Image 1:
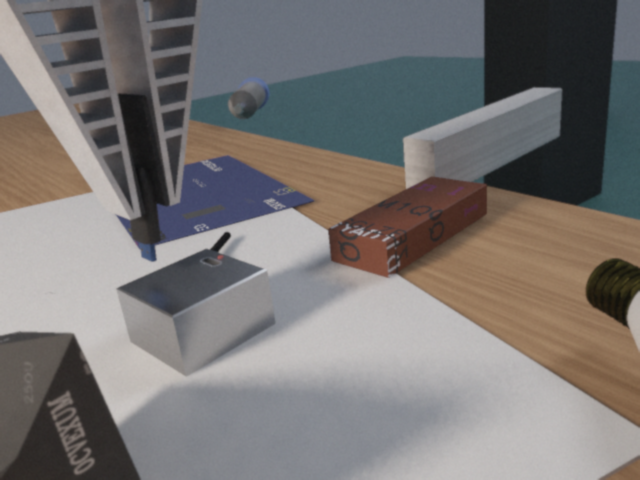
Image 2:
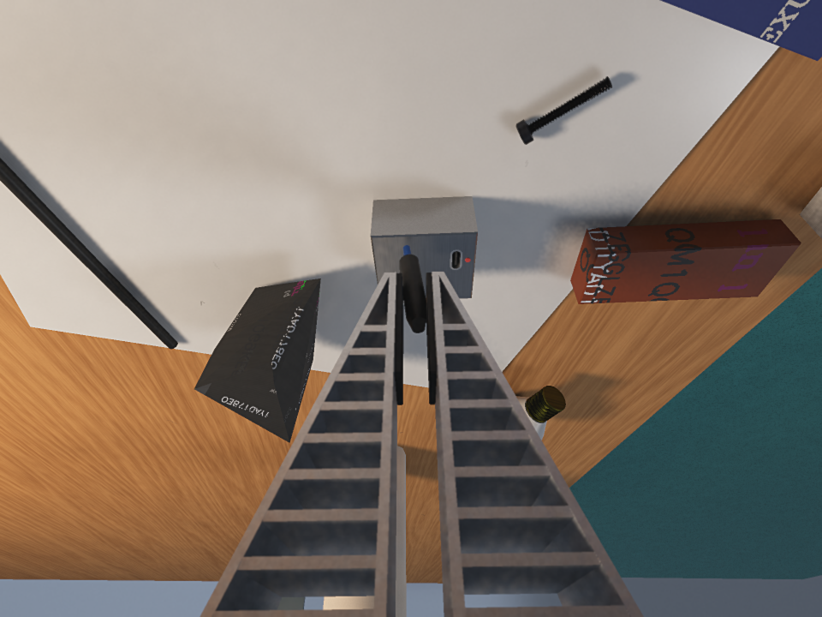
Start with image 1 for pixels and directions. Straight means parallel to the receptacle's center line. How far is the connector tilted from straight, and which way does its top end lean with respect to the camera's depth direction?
3 degrees, top end away from the camera
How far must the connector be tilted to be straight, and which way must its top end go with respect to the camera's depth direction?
3 degrees, top end toward the camera
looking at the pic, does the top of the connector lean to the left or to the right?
right
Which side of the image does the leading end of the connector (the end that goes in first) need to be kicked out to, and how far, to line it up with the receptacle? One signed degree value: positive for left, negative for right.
-6°
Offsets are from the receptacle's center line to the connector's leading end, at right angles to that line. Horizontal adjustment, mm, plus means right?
21 mm
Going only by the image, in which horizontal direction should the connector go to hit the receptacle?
Rightward
